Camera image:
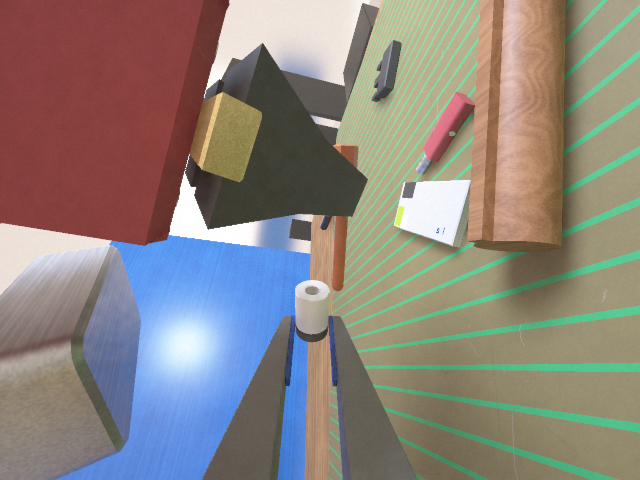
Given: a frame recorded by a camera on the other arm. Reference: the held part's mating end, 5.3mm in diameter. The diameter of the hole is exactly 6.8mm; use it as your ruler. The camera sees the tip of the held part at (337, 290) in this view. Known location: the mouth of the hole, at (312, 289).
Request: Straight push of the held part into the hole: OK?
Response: No. Swing the held part's back end 9.6° toward the camera, pivoting on its leading end. Move the held part 11.5 mm left. Then guide it straight in.
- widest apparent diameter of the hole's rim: 15 px
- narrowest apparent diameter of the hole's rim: 9 px
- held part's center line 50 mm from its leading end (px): (344, 178)
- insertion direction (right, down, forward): [-0.02, 0.89, 0.46]
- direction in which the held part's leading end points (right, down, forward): [-0.03, 0.95, 0.30]
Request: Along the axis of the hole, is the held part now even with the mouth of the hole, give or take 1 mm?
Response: yes
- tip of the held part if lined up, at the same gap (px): (312, 289)
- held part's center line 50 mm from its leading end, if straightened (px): (344, 181)
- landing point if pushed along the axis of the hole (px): (337, 291)
